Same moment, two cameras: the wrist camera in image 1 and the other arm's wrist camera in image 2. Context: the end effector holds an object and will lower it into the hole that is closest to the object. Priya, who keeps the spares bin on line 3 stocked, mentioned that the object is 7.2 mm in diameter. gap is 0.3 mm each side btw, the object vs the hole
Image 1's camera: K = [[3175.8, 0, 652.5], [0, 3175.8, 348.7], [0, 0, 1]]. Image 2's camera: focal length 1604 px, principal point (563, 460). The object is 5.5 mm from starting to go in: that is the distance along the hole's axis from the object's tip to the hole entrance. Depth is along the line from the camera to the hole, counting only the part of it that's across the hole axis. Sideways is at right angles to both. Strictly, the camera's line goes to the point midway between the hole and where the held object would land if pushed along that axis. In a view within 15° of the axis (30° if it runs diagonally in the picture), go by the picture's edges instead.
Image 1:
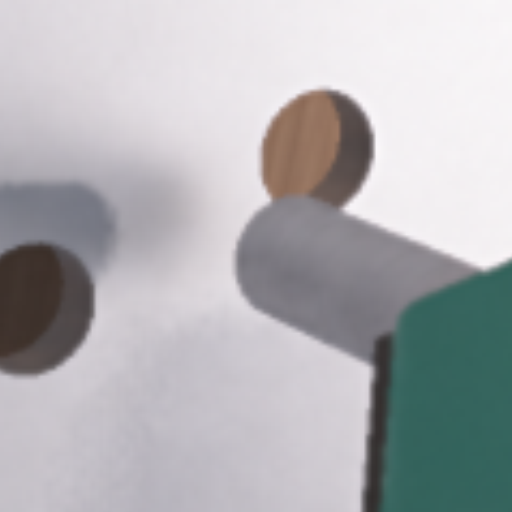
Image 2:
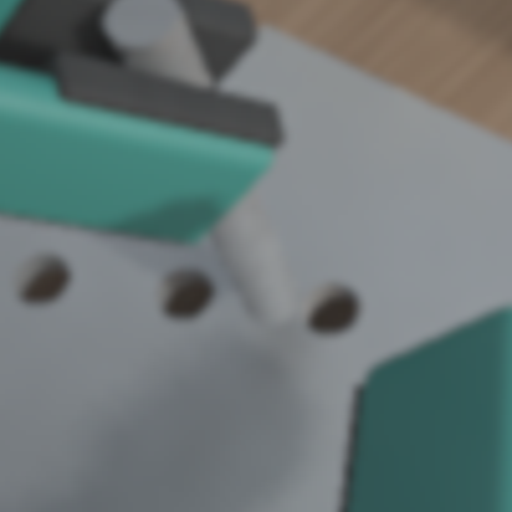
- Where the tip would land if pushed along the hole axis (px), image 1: (243, 234)
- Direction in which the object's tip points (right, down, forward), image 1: [-0.56, -0.23, 0.79]
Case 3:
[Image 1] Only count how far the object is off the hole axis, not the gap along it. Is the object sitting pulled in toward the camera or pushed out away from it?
Pulled in toward the camera, 2.5 mm.
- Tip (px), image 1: (290, 257)
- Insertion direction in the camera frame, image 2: [0.05, 0.37, 0.93]
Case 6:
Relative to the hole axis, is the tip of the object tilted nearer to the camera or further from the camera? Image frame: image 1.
Further
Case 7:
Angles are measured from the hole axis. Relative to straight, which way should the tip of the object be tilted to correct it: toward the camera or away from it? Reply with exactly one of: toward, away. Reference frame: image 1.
toward
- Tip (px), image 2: (272, 300)
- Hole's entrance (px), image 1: (317, 154)
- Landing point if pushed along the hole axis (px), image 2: (281, 319)
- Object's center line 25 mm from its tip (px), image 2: (221, 189)
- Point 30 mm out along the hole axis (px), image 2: (282, 189)
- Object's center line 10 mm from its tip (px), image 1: (376, 295)
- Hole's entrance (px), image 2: (330, 309)
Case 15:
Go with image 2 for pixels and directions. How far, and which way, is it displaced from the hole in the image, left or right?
6.4 mm left
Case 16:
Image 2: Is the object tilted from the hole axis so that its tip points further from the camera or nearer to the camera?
Nearer
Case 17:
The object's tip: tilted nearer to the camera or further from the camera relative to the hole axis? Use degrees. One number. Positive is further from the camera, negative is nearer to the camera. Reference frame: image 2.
-3
